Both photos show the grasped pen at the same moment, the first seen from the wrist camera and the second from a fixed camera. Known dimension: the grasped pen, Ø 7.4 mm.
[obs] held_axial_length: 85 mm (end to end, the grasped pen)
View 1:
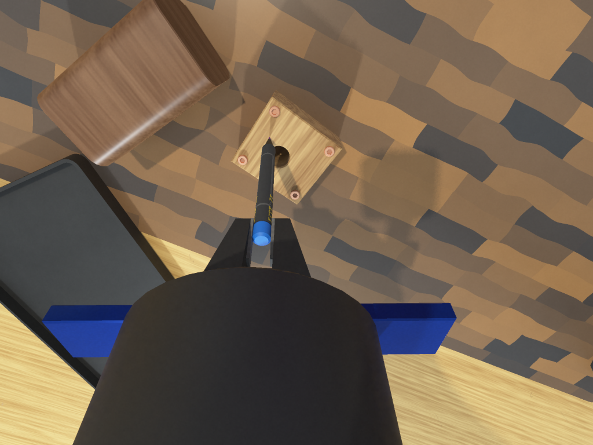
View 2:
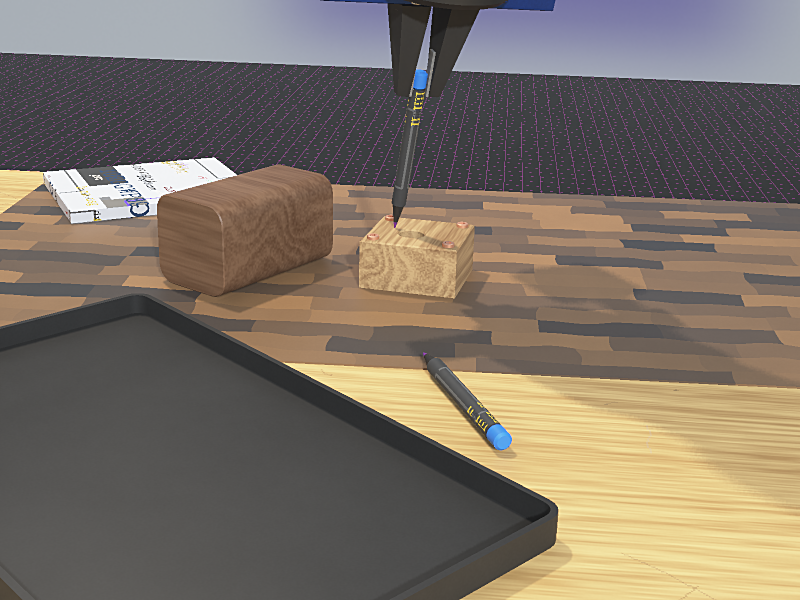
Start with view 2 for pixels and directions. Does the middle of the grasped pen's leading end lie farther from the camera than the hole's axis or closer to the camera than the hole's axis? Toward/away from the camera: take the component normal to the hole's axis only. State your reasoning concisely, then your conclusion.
View 2: leading end at (394, 227), hole at (411, 233)
View 1: leading end at (269, 137), hole at (278, 156)
Let g be the gap along the axis, d the offset away from view 2's camera, and s the offset to the right in view 2
s ≈ -8.9 mm
In view 2 it looks 2.9 mm out along the axis: 0.95 g + 0.3 d = 2.9
In view 1 it looks -9.3 mm out along the axis: 0.33 g - 0.94 d + 0.12 s = -9.3
Solving: g = 0.3 mm, d = 8.8 mm
Answer: Farther
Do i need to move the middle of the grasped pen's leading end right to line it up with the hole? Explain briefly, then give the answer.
Leading end at (394, 227), hole at (411, 233)
Gap along the axis ≈ 0.2 mm
Pushed straight in, it lands at (394, 228)
Its miss has a component of 17.3 px left
Scale that way ≈ 1.94 px/mm
Offset = 17.3 / 1.94 = 8.9 mm
Answer: Yes
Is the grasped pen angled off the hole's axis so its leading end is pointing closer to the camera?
No
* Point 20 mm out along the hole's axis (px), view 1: (275, 168)
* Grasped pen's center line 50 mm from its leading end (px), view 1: (265, 188)
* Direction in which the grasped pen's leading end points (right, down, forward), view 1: [-0.01, -0.66, 0.75]
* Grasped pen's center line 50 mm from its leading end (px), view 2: (409, 138)
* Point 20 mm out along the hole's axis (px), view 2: (412, 195)
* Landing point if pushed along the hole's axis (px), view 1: (269, 137)
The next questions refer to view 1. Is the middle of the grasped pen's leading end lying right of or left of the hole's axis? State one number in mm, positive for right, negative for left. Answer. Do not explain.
-8.3
